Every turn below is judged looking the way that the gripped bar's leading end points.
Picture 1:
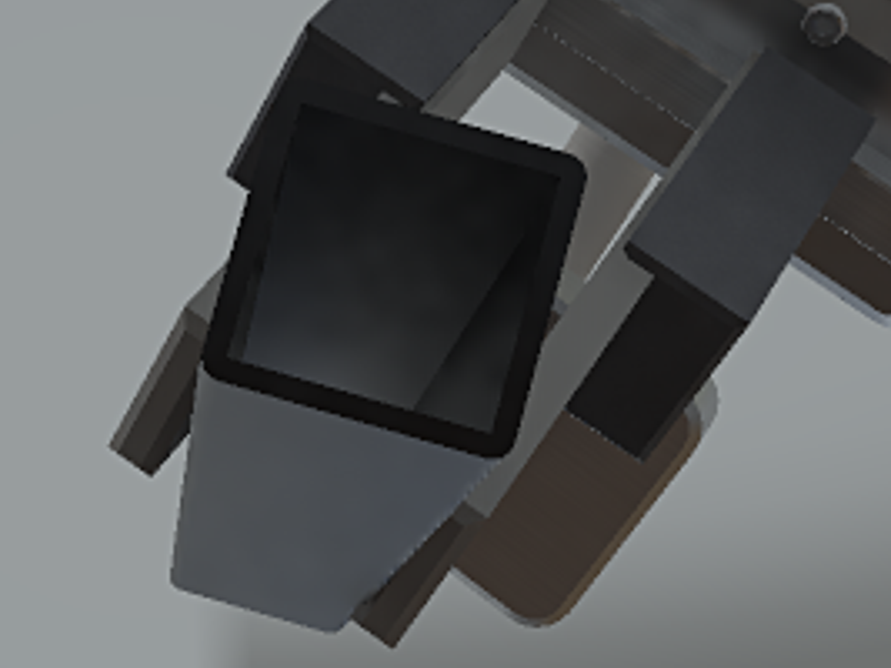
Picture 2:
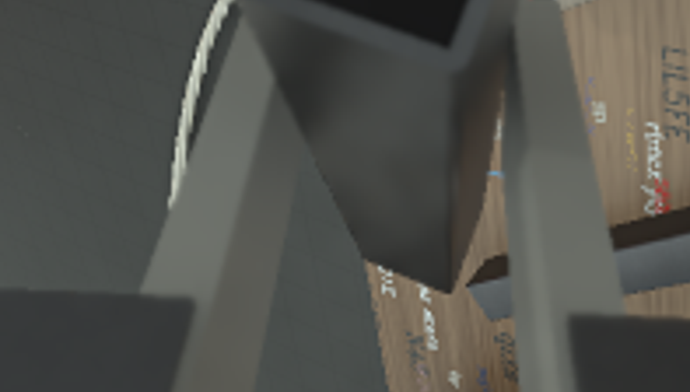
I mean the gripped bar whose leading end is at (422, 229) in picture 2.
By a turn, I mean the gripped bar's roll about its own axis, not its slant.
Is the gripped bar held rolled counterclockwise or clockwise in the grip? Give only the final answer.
clockwise
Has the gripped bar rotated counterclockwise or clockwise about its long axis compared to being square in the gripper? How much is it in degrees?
clockwise, 19°
